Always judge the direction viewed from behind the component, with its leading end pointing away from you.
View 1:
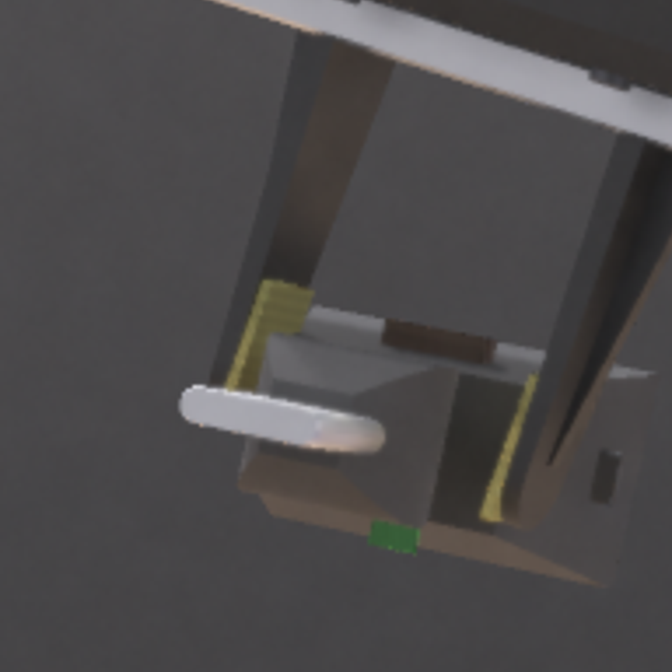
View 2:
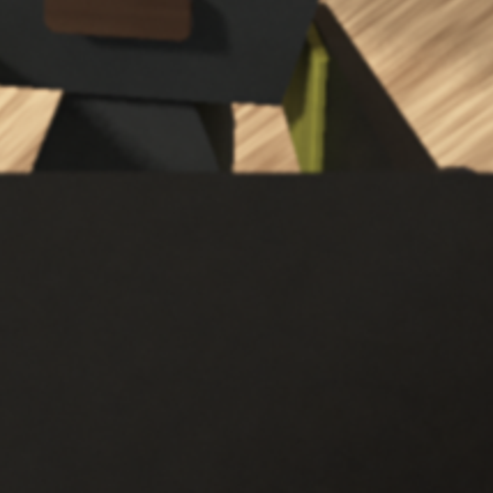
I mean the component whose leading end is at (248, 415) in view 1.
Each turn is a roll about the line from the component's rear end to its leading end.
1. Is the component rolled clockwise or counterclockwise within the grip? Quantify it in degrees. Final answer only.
Clockwise, 8°

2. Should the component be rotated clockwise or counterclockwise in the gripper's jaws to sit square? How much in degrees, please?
Counterclockwise, 8°
